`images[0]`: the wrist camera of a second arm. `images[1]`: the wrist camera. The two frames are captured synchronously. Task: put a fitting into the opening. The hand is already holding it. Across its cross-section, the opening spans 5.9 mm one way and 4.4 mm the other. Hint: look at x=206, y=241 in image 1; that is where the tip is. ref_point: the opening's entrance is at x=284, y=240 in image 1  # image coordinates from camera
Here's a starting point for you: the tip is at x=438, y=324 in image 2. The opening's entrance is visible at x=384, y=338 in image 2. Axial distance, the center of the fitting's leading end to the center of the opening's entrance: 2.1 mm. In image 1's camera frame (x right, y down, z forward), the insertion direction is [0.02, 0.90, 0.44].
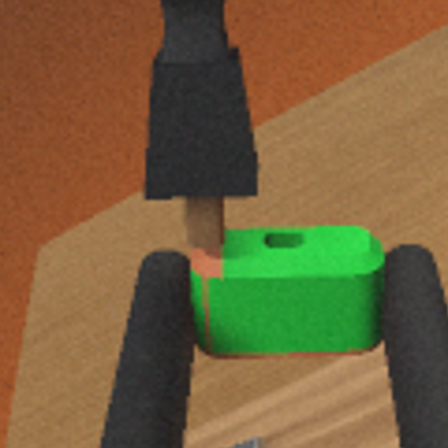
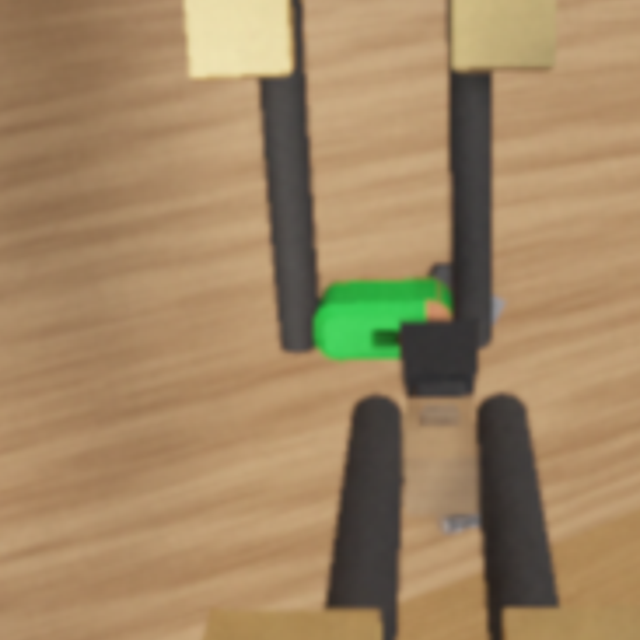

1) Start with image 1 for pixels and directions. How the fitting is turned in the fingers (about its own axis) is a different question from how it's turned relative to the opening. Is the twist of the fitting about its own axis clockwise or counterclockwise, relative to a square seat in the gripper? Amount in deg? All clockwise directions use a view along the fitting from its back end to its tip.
Unclear from this view: probably between 19° clockwise and 15° counterclockwise. A closer look or another angle would help.
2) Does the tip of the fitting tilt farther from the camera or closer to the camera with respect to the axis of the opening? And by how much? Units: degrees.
4° closer
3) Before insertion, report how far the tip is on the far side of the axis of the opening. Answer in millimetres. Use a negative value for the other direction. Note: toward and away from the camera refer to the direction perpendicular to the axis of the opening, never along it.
-3.2
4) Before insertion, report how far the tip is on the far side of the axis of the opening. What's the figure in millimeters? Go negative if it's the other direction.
-3.2
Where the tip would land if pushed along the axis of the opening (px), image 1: x=207, y=254
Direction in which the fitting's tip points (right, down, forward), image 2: [-0.03, -0.46, 0.89]
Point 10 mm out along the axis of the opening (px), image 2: x=382, y=359
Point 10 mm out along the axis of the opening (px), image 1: x=282, y=178
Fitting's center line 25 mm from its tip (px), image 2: x=439, y=388
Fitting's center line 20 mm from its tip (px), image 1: x=198, y=108
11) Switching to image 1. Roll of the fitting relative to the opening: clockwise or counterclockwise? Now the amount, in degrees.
Unclear from this view: somewhere between 22° clockwise and 12° counterclockwise. I'd look again from closer, or from another side.
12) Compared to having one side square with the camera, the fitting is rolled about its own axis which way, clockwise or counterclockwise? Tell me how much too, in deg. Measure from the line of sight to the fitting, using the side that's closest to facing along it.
Unclear from this view: somewhere between 11° clockwise and 35° counterclockwise. I'd look again from closer, or from another side.
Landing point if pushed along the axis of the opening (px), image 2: x=438, y=320
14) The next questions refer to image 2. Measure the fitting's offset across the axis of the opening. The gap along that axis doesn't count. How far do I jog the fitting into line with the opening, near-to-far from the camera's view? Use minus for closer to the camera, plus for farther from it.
+4.4 mm
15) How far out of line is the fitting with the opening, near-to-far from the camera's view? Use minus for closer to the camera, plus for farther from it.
-4.4 mm
